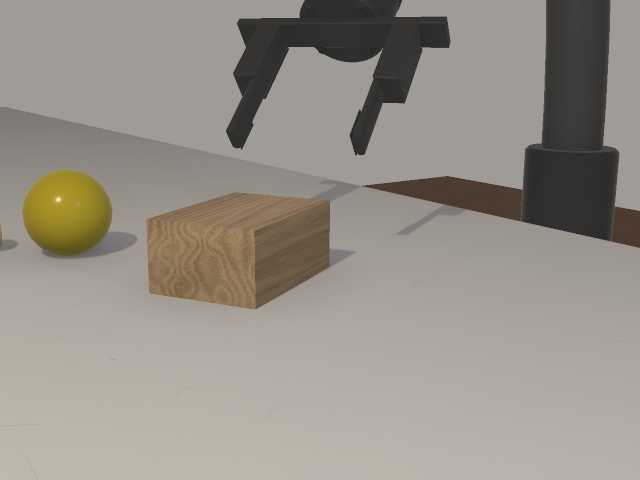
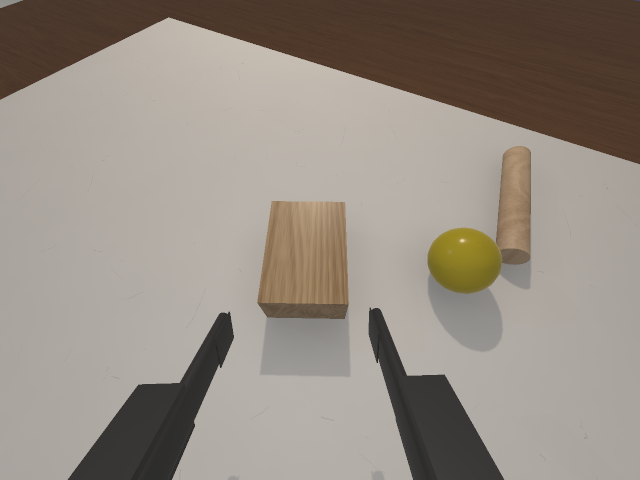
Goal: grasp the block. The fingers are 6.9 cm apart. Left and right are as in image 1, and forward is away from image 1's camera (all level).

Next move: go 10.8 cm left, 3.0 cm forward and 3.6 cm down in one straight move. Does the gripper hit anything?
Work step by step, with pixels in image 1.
Path of the gripper's tip: [293, 142] to [114, 195]
Height above the table: 6.3 cm to 2.7 cm
Nothing is in the way.
Answer: No
